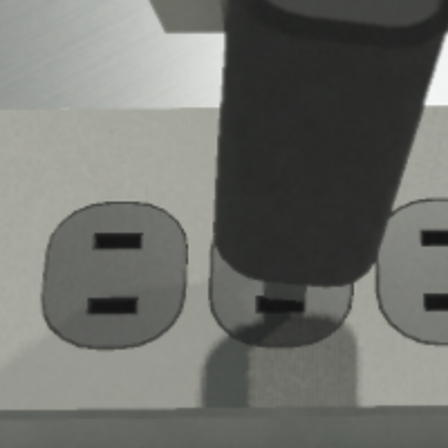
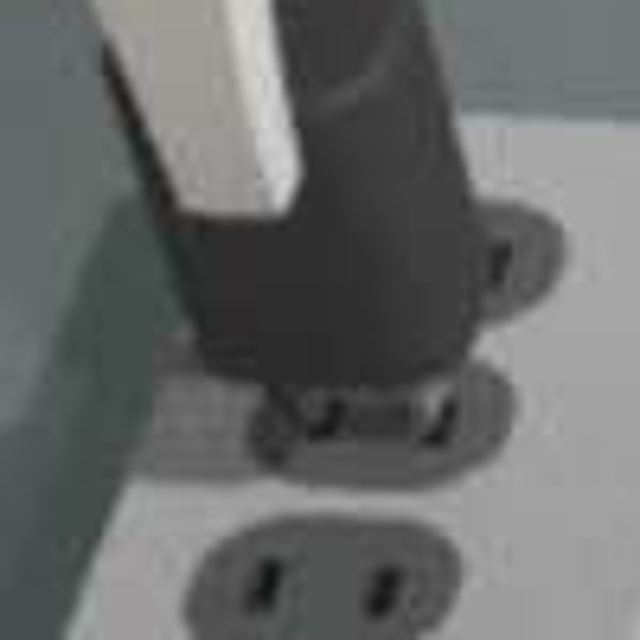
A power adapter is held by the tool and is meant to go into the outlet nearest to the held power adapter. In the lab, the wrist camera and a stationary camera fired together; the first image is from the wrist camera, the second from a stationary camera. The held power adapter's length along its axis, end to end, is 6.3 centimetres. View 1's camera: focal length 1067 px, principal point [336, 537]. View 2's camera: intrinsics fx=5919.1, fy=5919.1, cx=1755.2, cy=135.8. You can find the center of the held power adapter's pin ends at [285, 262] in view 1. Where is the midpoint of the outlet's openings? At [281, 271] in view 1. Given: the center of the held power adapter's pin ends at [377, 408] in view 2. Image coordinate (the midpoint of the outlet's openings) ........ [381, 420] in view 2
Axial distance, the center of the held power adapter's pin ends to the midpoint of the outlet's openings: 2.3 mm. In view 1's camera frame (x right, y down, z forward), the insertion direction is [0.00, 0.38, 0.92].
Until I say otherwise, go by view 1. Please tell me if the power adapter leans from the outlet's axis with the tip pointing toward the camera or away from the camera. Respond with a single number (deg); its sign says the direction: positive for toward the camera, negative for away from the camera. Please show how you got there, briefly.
If it were straight, the power adapter would be seen about 37° from end-on
It's seen about 35° from end-on
Its rear end leans 37 - 35 = 2° toward the camera, so its tip points away from the camera
Answer: -2
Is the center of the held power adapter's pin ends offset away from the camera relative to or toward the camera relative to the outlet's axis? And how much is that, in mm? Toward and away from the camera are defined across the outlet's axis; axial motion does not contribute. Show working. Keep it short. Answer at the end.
View 1: tip at [285, 262], outlet at [281, 271]
View 2: tip at [377, 408], outlet at [381, 420]
Let g be the gap along the axis, d the offset away from view 1's camera, and s the offset to the right in view 1
s ≈ 0.7 mm
In view 1 it looks 1.3 mm out along the axis: 0.6 g + 0.8 d = 1.3
In view 2 it looks 1.3 mm out along the axis: 0.75 g - 0.17 d - 0.63 s = 1.3
Solving: g = 2.3 mm, d = -0.1 mm
Answer: Toward, 0.1 mm
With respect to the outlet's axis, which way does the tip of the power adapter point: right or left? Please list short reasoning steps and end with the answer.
Tip at [285, 262]
30 mm back along its center line: [308, 134]
If it were straight, that would be at [275, 124]
The difference has a component of 32.4 px right
At about 7.43 px/mm, that's 32.4 / 7.43 = 4.4 mm
Its rear end leans asin(4.4 / 30) = 8° that way, so its tip points left
Answer: Left
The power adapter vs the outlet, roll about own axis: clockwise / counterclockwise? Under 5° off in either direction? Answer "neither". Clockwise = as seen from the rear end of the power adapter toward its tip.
neither
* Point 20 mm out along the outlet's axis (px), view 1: [274, 187]
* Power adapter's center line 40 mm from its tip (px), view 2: [302, 166]
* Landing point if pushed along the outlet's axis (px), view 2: [379, 424]
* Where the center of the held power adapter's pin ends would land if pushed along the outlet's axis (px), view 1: [285, 271]
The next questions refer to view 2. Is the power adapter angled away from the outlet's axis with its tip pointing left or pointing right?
Right
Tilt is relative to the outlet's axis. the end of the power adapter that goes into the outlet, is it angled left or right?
right
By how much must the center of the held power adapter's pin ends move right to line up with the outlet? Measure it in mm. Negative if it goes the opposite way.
0.3
